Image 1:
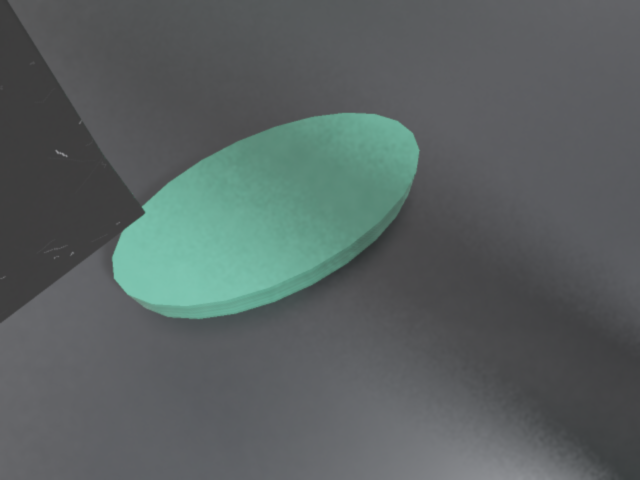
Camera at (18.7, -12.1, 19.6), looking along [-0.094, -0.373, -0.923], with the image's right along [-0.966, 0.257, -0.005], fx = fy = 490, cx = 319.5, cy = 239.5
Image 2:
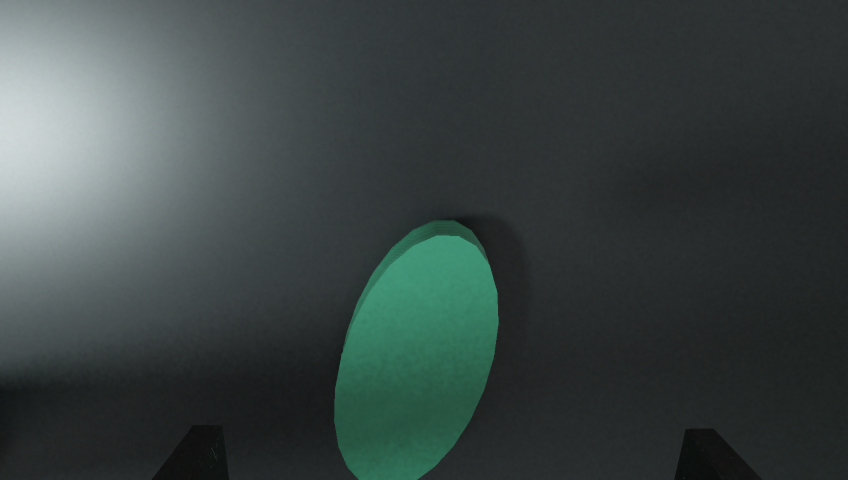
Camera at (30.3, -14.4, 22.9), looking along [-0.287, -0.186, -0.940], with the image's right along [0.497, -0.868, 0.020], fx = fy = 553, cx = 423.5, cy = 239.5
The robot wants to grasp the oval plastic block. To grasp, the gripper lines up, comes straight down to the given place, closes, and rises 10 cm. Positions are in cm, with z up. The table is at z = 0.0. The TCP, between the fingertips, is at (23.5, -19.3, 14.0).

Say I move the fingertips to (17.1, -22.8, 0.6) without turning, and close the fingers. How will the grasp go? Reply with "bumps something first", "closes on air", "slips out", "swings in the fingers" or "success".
success
